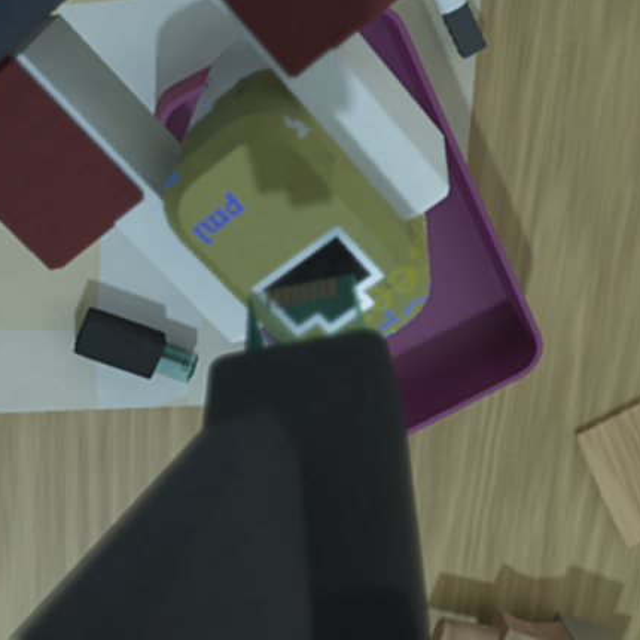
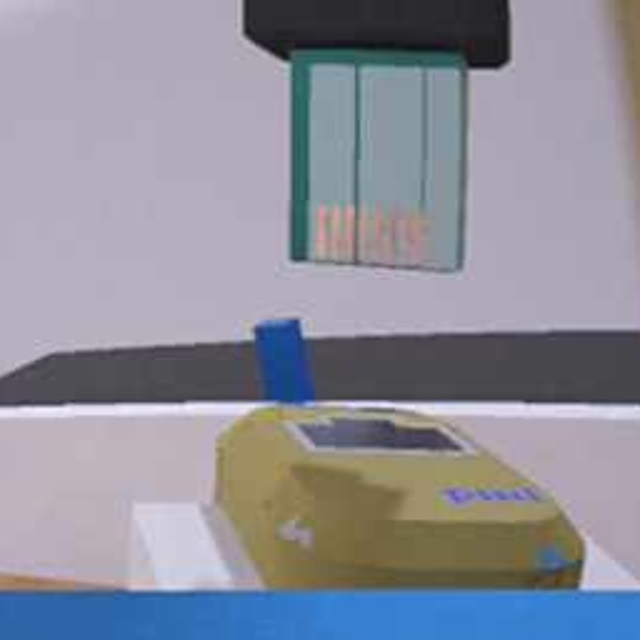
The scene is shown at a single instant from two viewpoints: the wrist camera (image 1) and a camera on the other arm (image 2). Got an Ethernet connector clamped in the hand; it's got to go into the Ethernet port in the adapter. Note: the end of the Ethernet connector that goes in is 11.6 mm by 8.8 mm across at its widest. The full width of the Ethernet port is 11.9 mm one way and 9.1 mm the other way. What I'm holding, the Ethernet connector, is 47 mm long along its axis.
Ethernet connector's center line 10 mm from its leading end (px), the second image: [381, 124]
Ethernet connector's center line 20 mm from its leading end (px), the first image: [308, 424]
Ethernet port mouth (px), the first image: [316, 282]
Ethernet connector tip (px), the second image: [378, 266]
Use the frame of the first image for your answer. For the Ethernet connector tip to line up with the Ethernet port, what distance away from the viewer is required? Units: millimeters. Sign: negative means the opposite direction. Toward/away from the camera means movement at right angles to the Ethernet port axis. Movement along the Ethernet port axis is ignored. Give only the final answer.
4.2
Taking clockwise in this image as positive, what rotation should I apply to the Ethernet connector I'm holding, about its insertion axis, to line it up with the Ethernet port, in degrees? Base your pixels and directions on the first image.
-27°
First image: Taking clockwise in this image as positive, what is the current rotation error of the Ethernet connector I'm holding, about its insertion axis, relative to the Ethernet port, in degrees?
+27°
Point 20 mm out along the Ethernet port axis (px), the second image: [399, 172]
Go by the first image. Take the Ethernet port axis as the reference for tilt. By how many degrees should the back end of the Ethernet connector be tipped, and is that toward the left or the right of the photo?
3°, toward the left.
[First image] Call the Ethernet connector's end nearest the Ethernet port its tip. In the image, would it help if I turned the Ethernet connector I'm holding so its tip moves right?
Yes
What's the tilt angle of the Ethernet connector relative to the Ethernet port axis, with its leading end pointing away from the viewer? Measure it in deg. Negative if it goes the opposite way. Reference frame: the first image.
-3
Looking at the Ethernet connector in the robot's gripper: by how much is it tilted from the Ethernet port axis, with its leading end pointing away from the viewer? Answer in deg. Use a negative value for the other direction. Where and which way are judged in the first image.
-3
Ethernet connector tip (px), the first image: [307, 307]
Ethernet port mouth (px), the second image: [379, 437]
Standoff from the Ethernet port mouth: 13.4 mm
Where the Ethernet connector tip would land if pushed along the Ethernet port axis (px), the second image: [363, 449]
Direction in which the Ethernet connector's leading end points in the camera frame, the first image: [0.00, -0.54, 0.84]
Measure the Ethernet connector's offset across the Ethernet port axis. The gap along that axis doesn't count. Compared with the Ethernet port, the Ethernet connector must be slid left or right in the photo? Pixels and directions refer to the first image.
Right
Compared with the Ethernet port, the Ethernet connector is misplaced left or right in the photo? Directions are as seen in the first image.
Left
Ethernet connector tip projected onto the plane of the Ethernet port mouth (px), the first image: [313, 250]
